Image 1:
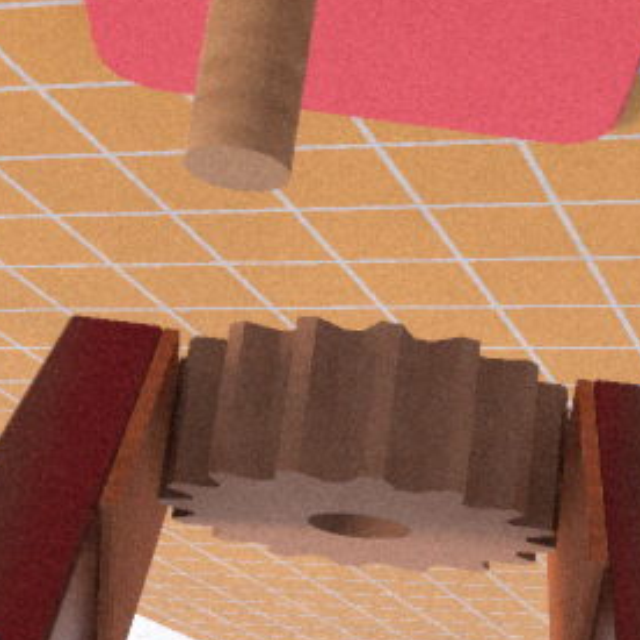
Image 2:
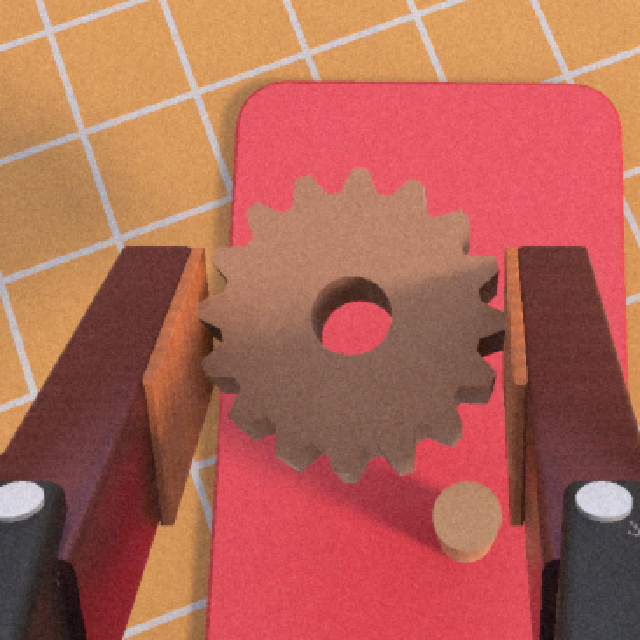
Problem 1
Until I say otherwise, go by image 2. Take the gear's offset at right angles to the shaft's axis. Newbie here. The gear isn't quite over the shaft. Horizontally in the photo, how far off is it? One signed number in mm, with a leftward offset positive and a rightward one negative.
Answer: +13.0 mm
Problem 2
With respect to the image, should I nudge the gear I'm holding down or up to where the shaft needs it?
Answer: down
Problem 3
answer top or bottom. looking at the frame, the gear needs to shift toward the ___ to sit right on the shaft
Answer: bottom
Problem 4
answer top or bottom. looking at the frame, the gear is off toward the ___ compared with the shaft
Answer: top
